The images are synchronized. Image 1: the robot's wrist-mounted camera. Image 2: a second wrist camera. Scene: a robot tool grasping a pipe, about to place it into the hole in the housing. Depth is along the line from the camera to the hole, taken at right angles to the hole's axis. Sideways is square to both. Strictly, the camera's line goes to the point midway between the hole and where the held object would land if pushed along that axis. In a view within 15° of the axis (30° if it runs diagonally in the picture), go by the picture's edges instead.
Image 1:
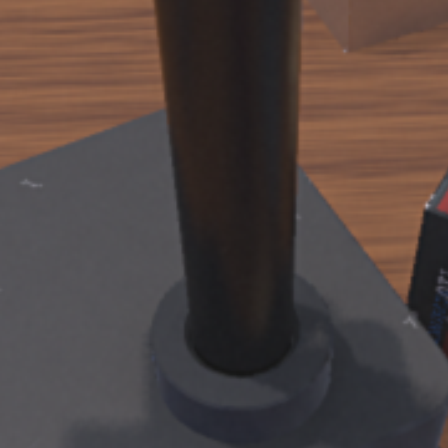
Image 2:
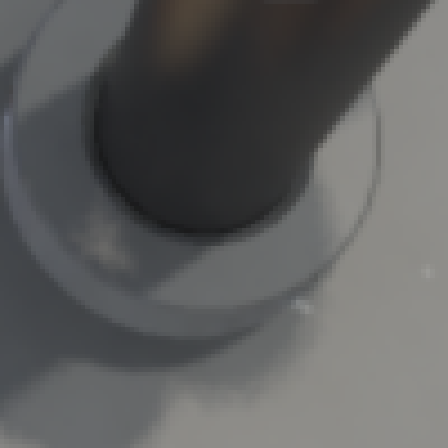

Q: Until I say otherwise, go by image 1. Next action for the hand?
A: It's lined up and straight, so guide it straight in.
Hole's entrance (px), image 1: [241, 328]
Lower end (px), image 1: [241, 328]
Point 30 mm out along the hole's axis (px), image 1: [236, 179]
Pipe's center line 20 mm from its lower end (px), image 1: [238, 235]
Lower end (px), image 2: [201, 129]
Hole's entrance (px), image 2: [201, 129]
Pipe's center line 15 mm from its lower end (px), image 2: [238, 64]
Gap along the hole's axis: 0.2 mm
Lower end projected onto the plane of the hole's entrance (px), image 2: [201, 129]
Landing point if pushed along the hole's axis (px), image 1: [241, 328]
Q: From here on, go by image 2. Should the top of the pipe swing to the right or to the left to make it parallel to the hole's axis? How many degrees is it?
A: 0°
